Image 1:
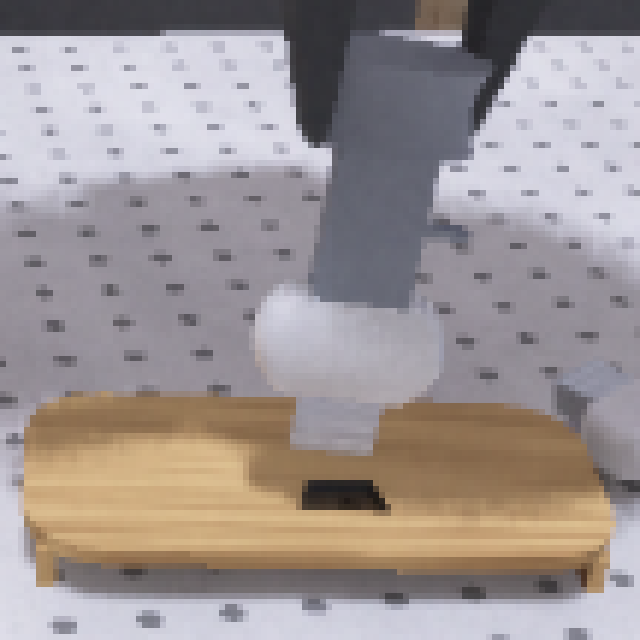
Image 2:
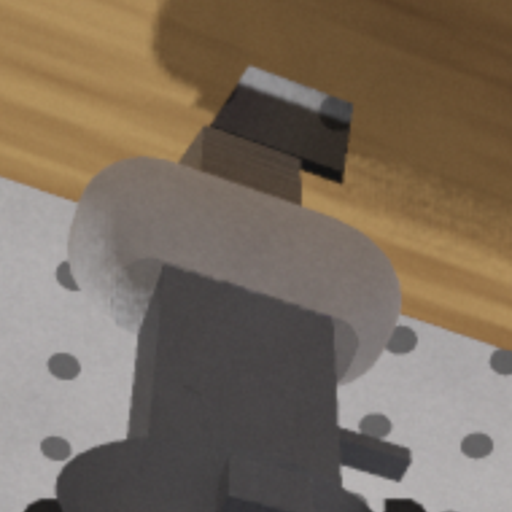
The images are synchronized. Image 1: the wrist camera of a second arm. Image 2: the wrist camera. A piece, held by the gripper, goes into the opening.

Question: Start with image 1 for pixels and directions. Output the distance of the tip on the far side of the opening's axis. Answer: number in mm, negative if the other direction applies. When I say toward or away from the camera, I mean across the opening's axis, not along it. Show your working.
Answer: Image 1: tip at (327, 441), opening at (342, 495)
Image 2: tip at (239, 172), opening at (287, 123)
Let g be the gap along the axis, d the offset away from image 1's camera, and s the offset to the right in image 1
s ≈ -3.2 mm
In image 1 it looks 7.6 mm out along the axis: 0.83 g + 0.55 d = 7.6
In image 2 it looks 4.7 mm out along the axis: 0.44 g - 0.83 d + 0.35 s = 4.7
Solving: g = 10.2 mm, d = -1.6 mm
Answer: -1.6
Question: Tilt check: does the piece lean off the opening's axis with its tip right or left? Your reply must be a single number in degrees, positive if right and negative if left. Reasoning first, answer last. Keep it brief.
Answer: Tip at (327, 441)
50 mm back along its center line: (392, 126)
If it were straight, that would be at (366, 127)
The difference has a component of 25.9 px right
At about 7.42 px/mm, that's 25.9 / 7.42 = 3.5 mm
Its tail end leans asin(3.5 / 50) = 4° that way, so its tip points left
Answer: -4
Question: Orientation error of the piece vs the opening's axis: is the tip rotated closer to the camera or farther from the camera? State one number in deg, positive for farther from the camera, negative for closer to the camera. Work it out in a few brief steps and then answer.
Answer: If it were straight, the piece would be seen about 58° from end-on
It's seen about 60° from end-on
Its tail end leans 60 - 58 = 2° farther from the camera, so its tip points closer to the camera
Answer: -2
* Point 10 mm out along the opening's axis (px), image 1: (350, 439)
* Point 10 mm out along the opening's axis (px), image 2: (279, 175)
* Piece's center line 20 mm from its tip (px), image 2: (236, 295)
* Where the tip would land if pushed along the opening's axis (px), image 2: (249, 119)
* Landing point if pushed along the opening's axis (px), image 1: (320, 498)
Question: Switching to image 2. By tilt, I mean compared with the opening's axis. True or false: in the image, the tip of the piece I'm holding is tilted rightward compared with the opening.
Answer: False
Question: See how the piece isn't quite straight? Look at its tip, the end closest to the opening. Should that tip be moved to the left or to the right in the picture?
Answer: Right
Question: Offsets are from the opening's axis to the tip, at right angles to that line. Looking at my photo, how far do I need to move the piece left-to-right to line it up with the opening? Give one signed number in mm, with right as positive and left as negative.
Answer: +3.6 mm
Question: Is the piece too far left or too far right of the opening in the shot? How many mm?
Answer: Left, 3.6 mm
